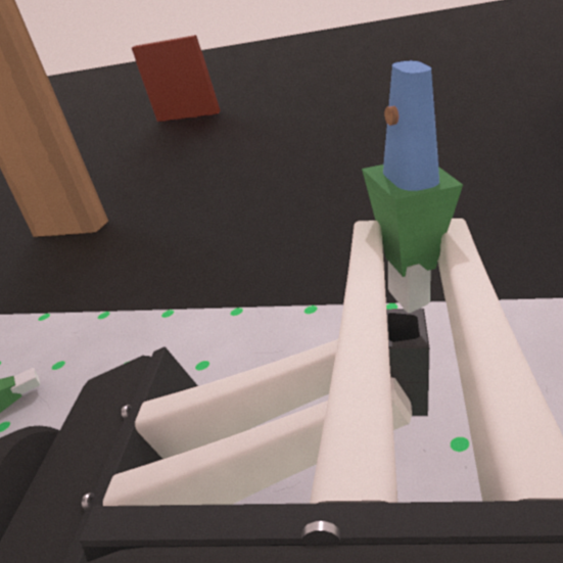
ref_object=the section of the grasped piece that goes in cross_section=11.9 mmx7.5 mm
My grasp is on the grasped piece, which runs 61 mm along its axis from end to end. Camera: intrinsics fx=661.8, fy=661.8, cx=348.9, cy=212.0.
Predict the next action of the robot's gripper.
Turn the grasped piece 23° clockwise, as seen from its back end. Shift the grasped piece 1.7 mm to the left and 0.5 mm nearer to the camera. Then guide it straight in.

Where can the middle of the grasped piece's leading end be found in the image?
(410, 298)

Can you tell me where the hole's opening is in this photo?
(403, 326)

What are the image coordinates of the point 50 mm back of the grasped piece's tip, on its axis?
(411, 113)

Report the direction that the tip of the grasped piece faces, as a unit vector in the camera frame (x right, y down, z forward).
[0.04, 0.89, 0.46]

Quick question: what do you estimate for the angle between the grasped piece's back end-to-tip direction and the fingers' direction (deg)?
90°

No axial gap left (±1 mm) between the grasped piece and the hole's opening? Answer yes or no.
no

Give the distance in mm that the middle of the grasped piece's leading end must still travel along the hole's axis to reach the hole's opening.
8.8 mm

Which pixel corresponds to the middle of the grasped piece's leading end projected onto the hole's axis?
(403, 299)

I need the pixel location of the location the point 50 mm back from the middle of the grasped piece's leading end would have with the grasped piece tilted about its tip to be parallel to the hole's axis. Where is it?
(411, 113)

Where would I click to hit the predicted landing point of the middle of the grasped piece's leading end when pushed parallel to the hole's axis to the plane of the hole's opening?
(409, 325)
